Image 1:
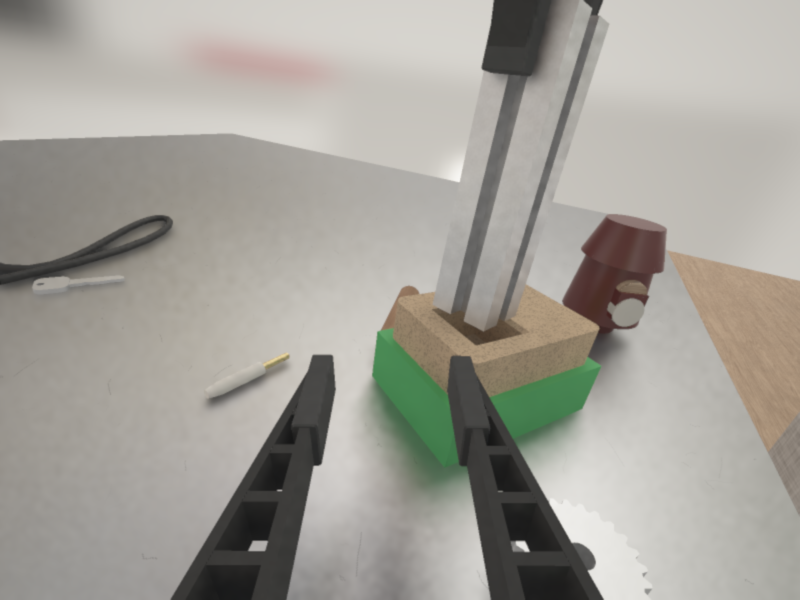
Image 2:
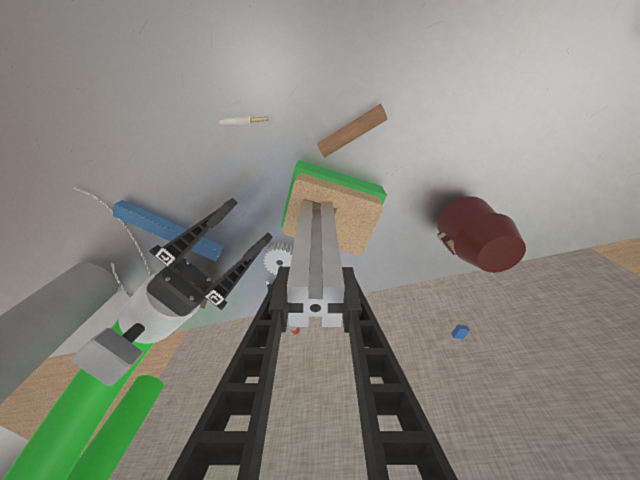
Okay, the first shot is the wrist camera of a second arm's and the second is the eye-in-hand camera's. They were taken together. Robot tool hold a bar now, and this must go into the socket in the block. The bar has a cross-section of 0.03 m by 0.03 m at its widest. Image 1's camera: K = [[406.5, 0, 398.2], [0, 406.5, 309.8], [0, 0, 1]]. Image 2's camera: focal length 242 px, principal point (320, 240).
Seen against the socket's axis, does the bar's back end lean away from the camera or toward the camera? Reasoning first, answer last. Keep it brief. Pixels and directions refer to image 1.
If it were straight, the bar would be seen about 64° from end-on
It's seen about 67° from end-on
Its back end leans 67 - 64 = 3° away from the camera, so its tip points toward the camera
Answer: away

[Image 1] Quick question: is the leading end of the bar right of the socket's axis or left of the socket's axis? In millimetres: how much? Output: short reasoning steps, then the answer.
Tip at (474, 310), socket at (479, 320)
Gap along the axis ≈ 3.1 mm
Pushed straight in, it lands at (473, 315)
Its miss has a component of 7.8 px left
Scale that way ≈ 2.06 px/mm
Offset = 7.8 / 2.06 = 3.8 mm
Answer: left, 3.8 mm

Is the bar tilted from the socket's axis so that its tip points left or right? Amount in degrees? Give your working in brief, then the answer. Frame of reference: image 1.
Tip at (474, 310)
50 mm back along its center line: (501, 209)
If it were straight, that would be at (499, 210)
The difference has a component of 2.2 px right
At about 2.32 px/mm, that's 2.2 / 2.32 = 0.9 mm
Its back end leans asin(0.9 / 50) = 1° that way, so its tip points left
Answer: left, 1 degree

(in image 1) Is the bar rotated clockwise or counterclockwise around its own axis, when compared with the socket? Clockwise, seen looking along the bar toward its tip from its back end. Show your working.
Across its tip, its midline runs from (450, 298) to (500, 323)
Matched to the socket, that would run from (455, 297) to (495, 324)
So it's rolled about 16° counterclockwise
Answer: counterclockwise

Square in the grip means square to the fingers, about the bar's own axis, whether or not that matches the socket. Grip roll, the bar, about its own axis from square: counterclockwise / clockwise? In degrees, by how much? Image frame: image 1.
0 degrees

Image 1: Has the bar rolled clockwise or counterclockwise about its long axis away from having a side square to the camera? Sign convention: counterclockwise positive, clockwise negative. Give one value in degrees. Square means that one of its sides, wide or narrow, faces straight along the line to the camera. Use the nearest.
-27
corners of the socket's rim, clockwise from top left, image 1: (436, 310), (482, 302), (524, 330), (476, 342)
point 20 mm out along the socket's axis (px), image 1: (489, 283)
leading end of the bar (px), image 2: (316, 215)
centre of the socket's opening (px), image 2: (315, 218)
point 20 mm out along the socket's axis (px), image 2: (314, 227)
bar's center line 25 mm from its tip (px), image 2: (316, 227)
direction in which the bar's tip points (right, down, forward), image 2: [-0.01, -0.50, 0.87]
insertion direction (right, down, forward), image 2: [0.04, -0.50, 0.86]
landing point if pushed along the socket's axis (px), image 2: (316, 214)

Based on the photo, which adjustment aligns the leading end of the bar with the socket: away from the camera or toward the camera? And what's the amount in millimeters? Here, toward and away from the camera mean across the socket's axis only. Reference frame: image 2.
away, 4.9 mm

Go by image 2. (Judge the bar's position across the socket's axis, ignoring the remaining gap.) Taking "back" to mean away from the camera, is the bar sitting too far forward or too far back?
too far forward
